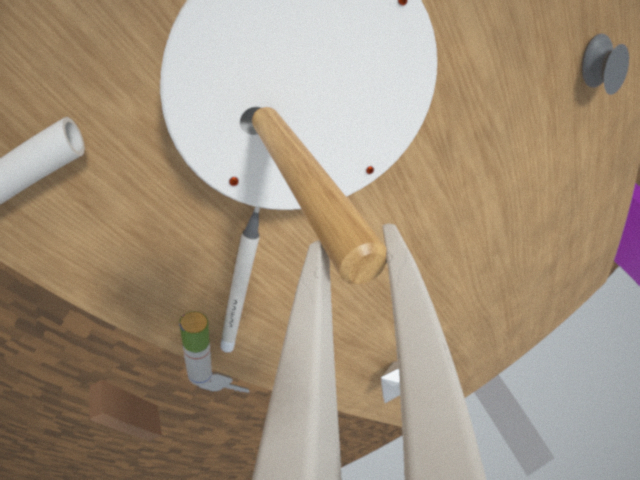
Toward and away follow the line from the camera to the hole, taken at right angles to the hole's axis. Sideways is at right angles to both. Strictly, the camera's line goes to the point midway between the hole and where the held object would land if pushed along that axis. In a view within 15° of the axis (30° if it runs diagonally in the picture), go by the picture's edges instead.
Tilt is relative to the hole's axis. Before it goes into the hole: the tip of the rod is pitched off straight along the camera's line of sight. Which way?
Away from the lens

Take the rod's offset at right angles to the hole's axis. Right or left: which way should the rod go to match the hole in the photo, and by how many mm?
Left, 3.7 mm

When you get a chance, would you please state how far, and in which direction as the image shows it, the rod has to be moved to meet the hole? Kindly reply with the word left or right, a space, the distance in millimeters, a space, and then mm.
left 3.7 mm

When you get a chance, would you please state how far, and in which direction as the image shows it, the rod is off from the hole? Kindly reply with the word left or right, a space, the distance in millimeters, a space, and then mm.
right 3.7 mm
